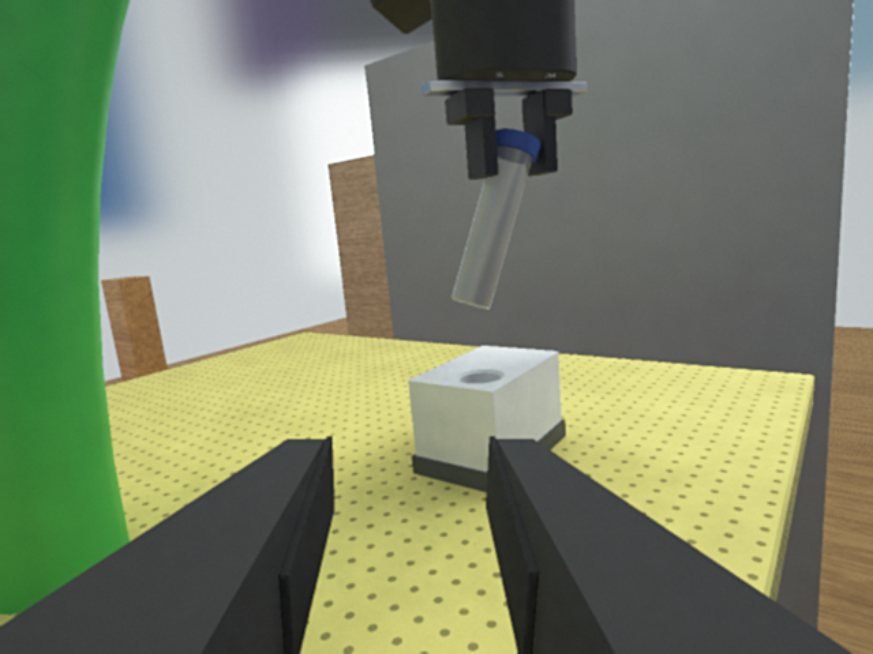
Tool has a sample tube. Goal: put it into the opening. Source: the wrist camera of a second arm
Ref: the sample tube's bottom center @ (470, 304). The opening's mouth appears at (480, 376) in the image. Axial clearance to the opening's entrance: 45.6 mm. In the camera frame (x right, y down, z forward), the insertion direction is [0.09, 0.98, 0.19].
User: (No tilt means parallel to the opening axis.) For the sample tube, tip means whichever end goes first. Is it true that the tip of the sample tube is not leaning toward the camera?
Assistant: No
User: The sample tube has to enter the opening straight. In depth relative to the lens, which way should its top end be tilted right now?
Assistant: Toward the lens
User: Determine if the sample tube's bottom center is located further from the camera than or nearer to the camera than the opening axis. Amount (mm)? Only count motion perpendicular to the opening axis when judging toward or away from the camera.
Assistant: Hard to tell from this view: somewhere between 4 mm nearer and 9 mm further. I'd look again from closer, or from another side.
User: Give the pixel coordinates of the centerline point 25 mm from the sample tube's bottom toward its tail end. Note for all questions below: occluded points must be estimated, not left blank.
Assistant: (481, 266)
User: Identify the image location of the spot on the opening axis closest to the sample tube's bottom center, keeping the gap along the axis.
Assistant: (474, 305)
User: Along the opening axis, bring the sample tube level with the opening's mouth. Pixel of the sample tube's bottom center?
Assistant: (475, 373)
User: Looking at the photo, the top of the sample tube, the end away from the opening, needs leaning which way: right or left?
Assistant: left
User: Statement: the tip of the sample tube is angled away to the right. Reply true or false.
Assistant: false
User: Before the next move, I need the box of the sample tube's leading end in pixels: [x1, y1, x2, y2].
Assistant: [453, 299, 487, 309]
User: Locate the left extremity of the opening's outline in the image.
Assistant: (458, 377)
